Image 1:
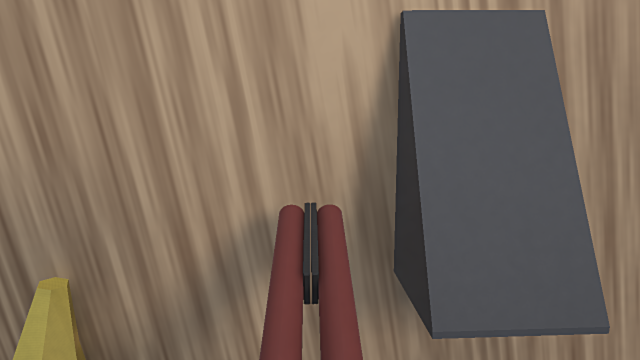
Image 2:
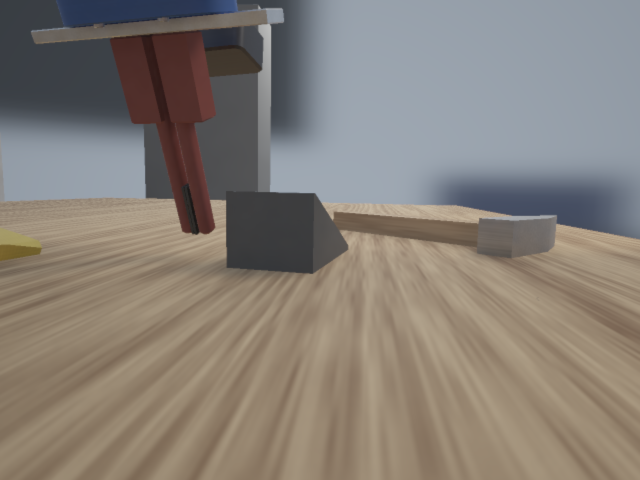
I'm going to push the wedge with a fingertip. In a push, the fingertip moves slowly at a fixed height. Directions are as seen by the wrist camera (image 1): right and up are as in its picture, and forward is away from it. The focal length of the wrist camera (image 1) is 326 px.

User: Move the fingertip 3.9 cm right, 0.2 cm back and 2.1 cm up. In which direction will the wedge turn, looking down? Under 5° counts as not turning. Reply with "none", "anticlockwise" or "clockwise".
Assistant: clockwise

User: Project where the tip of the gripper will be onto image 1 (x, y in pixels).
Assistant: (435, 148)

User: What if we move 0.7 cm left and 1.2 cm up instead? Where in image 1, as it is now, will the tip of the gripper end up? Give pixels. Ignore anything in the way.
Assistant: (289, 177)
